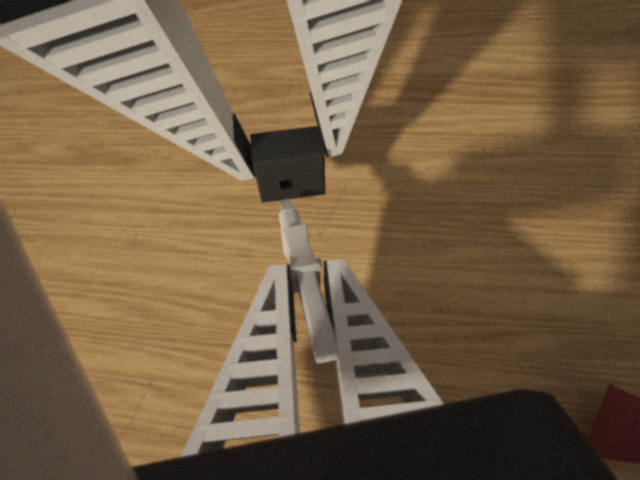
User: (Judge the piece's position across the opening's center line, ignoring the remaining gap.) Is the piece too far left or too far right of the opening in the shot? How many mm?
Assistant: Left, 1 mm
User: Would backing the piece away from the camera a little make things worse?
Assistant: Yes
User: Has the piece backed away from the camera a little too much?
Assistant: Yes
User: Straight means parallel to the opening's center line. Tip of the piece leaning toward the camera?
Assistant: No
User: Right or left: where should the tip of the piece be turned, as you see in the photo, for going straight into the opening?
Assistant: right
